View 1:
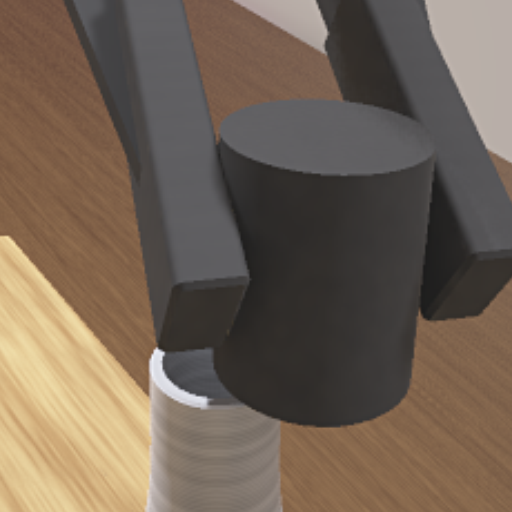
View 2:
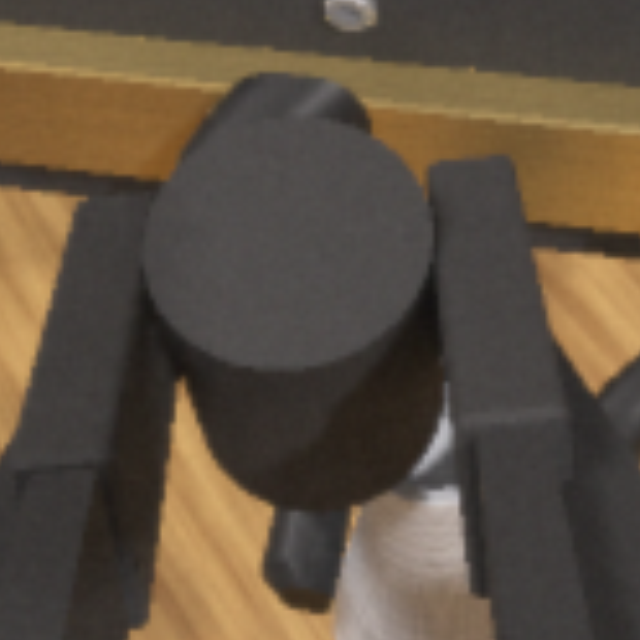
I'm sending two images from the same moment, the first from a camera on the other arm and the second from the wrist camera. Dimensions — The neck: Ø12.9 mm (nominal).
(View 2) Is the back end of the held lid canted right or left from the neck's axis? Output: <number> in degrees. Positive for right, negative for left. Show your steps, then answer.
Leading end at (320, 400)
20 mm back along its center line: (292, 267)
If it were straight, that would be at (298, 260)
The difference has a component of 6.2 px left
At about 15.14 px/mm, that's 6.2 / 15.14 = 0.4 mm
Its back end leans asin(0.4 / 20) = 1° that way, so its leading end points right
Answer: -1
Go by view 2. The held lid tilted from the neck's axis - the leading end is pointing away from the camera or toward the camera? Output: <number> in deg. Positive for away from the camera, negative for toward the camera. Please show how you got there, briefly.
Leading end at (320, 400)
20 mm back along its center line: (292, 267)
If it were straight, that would be at (298, 260)
The difference has a component of 6.7 px toward the camera
At about 12.91 px/mm, that's 6.7 / 12.91 = 0.5 mm
Its back end leans asin(0.5 / 20) = 1° that way, so its leading end points away from the camera
Answer: 1
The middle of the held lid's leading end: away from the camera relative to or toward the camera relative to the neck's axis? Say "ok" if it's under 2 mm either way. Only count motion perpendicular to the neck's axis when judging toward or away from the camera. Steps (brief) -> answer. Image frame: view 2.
View 2: leading end at (320, 400), neck at (436, 426)
View 1: leading end at (310, 363), neck at (216, 362)
Let g be the gap along the axis, d the offset away from view 2's camera, and s the offset to the right in view 2
s ≈ -8.5 mm
In view 2 it looks 2.3 mm out along the axis: 0.45 g + 0.89 d + 0.06 s = 2.3
In view 1 it looks 0.1 mm out along the axis: 0.8 g - 0.57 d - 0.16 s = 0.1
Solving: g = 0.5 mm, d = 2.9 mm
Answer: away
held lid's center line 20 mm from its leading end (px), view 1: (323, 170)
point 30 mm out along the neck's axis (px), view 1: (221, 67)
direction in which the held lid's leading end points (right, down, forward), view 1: [-0.02, 0.95, 0.30]
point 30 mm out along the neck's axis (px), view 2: (428, 201)
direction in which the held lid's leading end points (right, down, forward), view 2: [0.10, 0.39, 0.92]
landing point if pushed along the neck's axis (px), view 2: (321, 403)
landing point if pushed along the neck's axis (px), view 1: (310, 367)
